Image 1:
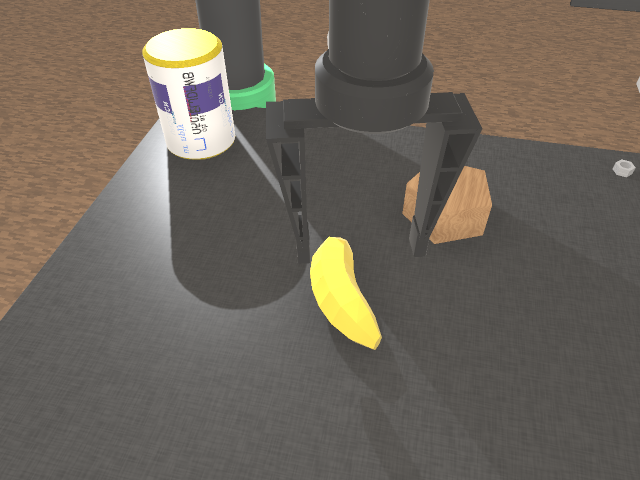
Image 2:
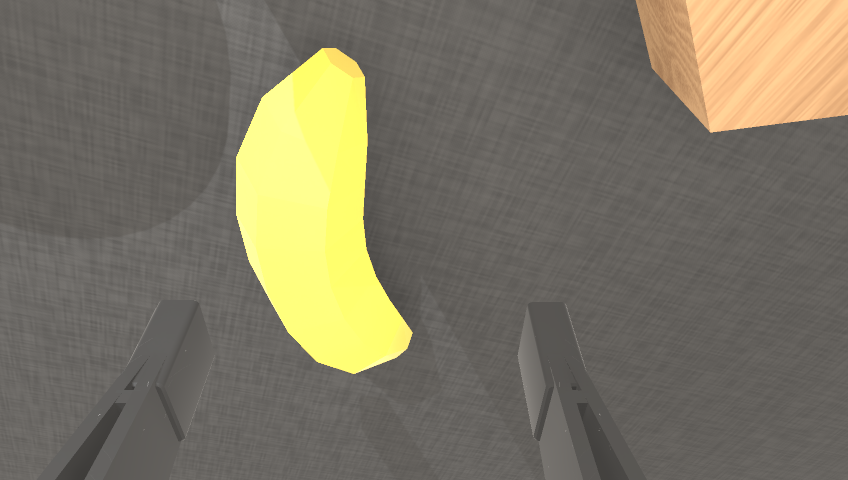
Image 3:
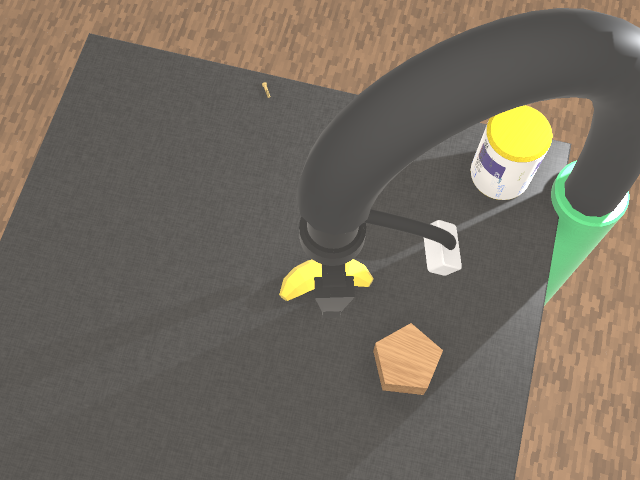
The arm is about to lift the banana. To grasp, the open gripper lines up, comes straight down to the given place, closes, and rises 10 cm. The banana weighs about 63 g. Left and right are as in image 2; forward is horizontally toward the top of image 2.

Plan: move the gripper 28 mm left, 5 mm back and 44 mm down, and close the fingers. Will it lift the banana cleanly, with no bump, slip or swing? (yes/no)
yes

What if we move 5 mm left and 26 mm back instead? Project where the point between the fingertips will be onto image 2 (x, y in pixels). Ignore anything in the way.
(353, 396)

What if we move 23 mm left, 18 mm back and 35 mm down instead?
(304, 288)

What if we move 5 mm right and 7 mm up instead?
(385, 352)

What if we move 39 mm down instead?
(374, 232)

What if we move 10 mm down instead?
(368, 301)
